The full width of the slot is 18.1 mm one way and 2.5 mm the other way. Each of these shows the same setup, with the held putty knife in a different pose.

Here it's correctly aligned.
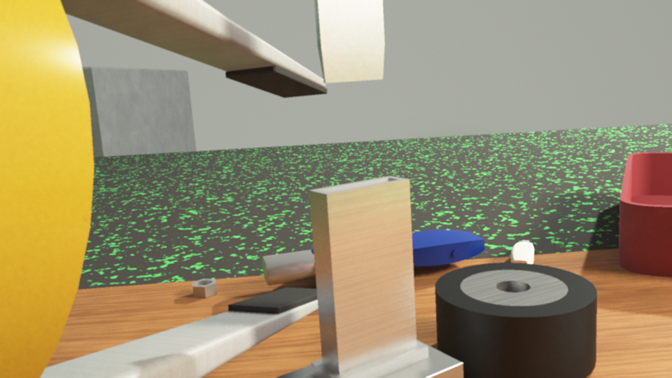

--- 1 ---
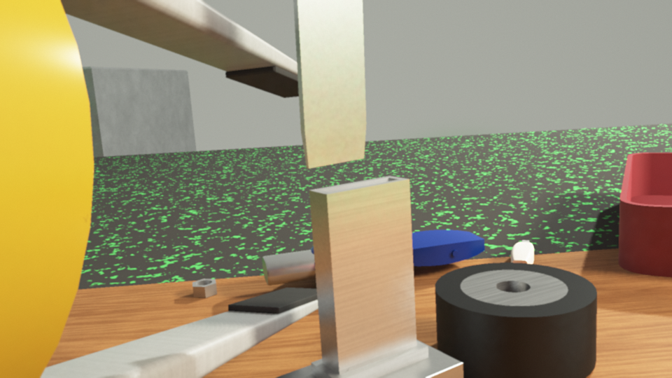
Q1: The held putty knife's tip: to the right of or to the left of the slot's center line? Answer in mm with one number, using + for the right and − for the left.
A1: -5.2

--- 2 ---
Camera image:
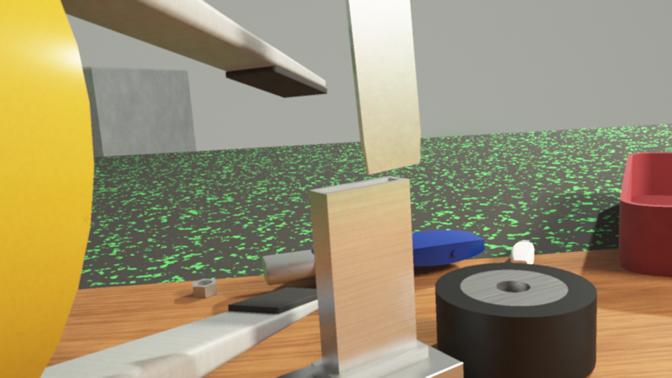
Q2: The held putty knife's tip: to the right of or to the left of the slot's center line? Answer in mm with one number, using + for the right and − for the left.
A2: 8.3

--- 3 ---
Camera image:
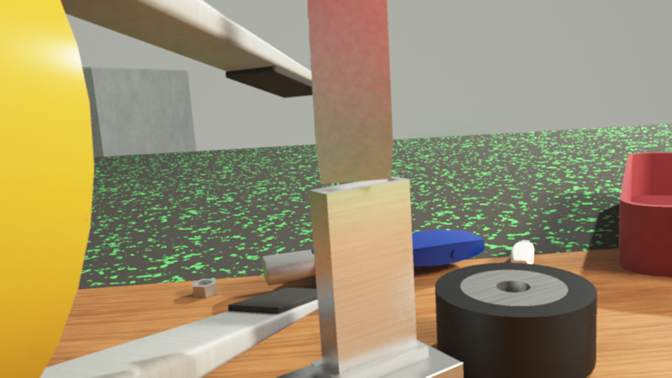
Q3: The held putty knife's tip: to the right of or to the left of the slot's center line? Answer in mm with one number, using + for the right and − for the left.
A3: -0.9

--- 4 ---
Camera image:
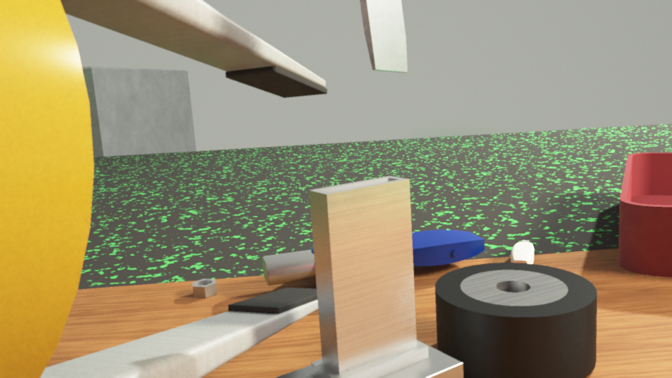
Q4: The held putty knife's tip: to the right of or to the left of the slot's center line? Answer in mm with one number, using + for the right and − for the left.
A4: 8.3

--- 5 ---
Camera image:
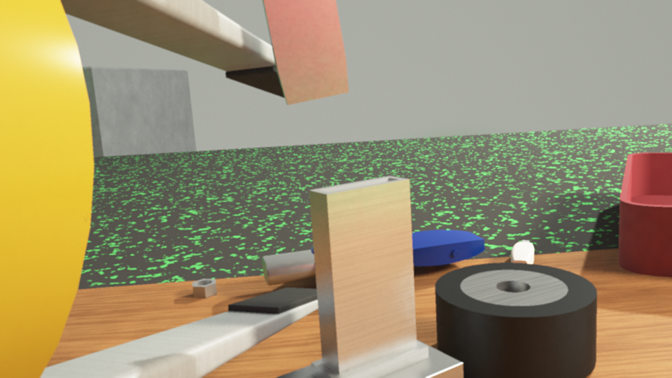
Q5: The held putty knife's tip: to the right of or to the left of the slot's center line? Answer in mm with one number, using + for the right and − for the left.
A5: -8.7
